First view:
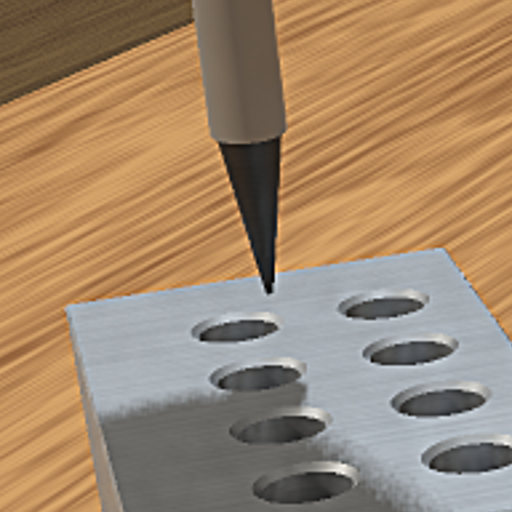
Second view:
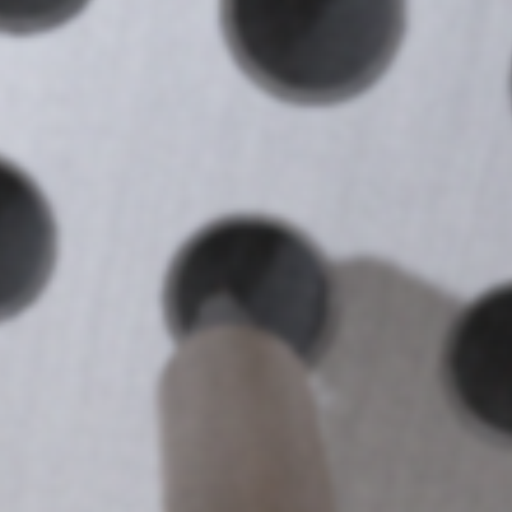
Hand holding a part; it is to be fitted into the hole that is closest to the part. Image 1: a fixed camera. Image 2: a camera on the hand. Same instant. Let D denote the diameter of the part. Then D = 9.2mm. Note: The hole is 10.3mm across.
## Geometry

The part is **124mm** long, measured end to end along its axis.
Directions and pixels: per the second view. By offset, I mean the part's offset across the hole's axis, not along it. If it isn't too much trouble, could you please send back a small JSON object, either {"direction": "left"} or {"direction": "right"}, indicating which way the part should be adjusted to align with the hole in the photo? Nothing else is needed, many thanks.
{"direction": "right"}
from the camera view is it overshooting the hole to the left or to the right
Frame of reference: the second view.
to the left
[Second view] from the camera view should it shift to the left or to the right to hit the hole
to the right
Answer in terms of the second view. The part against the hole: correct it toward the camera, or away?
away
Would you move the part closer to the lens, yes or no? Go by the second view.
No
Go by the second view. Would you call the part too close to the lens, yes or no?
Yes
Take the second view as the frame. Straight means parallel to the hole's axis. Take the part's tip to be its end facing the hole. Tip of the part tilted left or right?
Left
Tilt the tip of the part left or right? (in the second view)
Right
